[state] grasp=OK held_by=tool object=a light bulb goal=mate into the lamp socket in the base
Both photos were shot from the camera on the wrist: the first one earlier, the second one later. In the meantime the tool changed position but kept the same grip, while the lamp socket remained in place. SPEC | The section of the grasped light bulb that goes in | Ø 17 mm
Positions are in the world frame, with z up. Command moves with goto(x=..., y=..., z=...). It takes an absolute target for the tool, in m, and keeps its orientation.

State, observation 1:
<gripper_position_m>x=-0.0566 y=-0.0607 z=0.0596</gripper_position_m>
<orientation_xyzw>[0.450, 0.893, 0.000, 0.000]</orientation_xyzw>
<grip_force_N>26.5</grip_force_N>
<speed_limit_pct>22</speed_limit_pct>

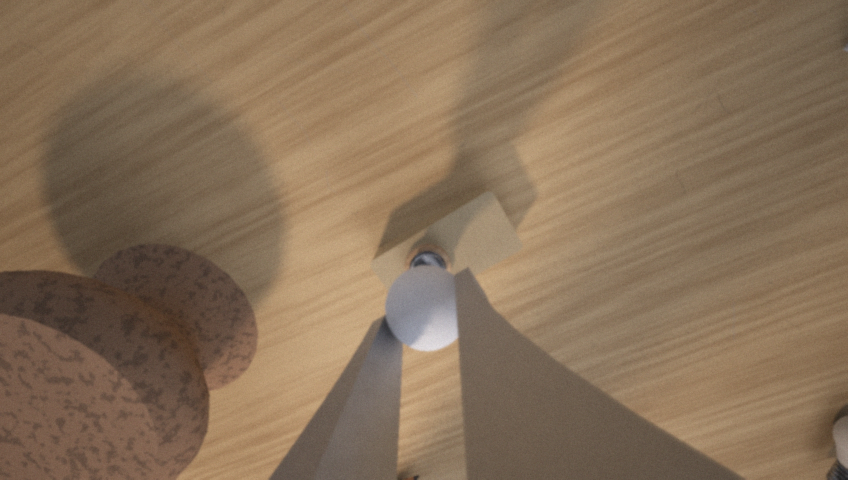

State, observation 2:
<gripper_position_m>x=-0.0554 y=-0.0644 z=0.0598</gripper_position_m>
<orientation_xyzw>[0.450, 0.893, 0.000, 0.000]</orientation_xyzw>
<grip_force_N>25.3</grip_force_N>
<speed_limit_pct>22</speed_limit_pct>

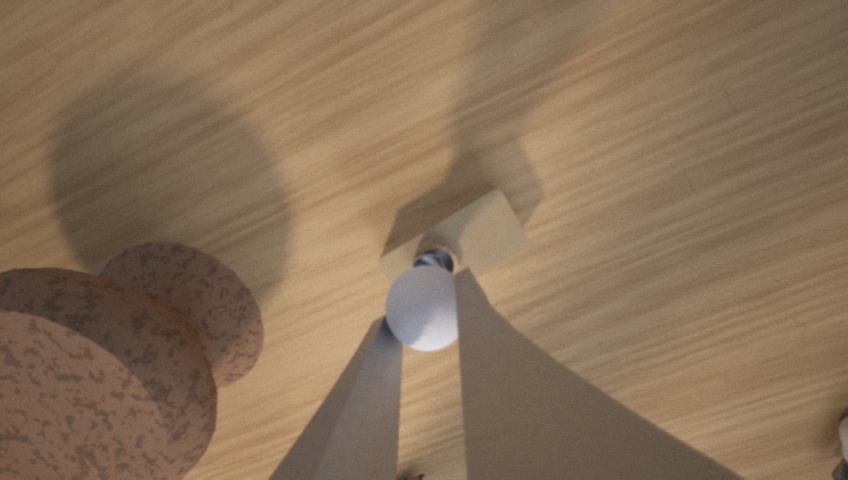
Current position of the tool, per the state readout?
x=-0.0554 y=-0.0644 z=0.0598
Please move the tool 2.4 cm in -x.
goto(x=-0.0794, y=-0.0644, z=0.0598)
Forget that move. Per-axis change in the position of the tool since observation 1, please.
x=0.0012 y=-0.0037 z=0.0002
